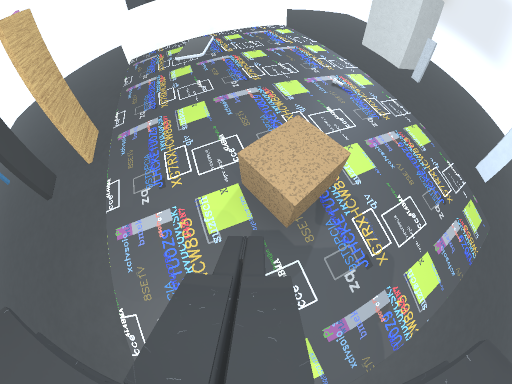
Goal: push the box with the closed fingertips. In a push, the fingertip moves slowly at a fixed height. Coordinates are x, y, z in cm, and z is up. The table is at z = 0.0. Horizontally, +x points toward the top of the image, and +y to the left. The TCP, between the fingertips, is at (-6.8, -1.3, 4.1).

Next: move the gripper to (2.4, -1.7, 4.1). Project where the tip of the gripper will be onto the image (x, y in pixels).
(252, 144)

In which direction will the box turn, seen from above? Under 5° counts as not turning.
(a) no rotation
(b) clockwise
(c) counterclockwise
b
